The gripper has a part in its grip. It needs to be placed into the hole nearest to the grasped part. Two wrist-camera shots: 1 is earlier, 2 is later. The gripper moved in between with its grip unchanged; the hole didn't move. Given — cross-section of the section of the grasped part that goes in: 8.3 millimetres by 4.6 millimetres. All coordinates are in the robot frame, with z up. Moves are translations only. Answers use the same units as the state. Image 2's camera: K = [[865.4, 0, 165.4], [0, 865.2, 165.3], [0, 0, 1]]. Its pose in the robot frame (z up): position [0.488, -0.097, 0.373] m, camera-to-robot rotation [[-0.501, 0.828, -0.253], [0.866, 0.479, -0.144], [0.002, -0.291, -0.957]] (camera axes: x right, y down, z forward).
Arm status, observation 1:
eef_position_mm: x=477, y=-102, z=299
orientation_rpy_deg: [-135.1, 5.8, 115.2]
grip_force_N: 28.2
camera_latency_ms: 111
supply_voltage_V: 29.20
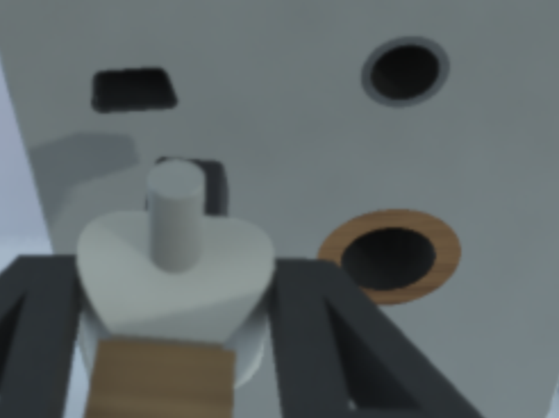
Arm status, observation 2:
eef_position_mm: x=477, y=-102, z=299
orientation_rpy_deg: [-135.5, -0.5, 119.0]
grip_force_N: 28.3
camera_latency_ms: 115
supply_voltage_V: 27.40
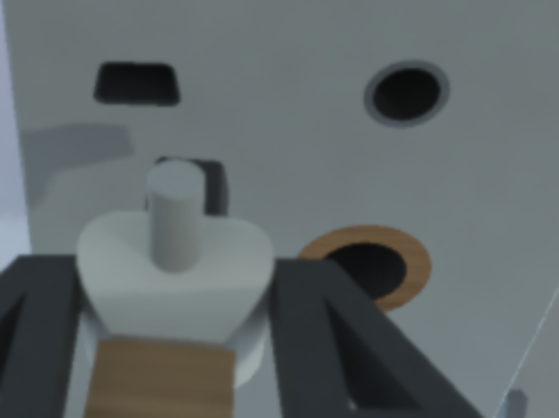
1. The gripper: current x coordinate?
477
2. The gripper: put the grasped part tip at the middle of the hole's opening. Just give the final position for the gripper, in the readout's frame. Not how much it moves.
x=471, y=-112, z=298
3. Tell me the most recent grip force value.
28.3 N
